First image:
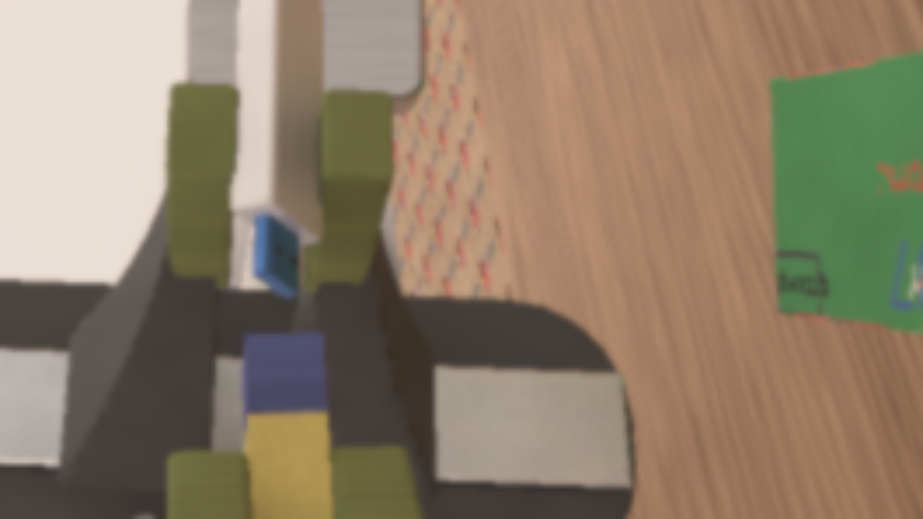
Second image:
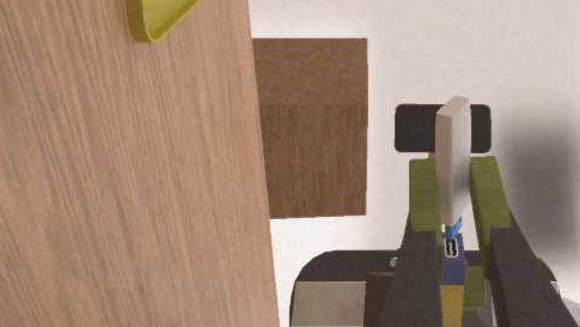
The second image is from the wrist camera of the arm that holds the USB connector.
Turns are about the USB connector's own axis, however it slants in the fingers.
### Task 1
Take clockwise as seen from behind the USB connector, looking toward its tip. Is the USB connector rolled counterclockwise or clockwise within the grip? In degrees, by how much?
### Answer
clockwise, 30°

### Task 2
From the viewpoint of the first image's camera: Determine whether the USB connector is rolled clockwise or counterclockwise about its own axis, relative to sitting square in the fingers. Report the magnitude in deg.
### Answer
counterclockwise, 30°
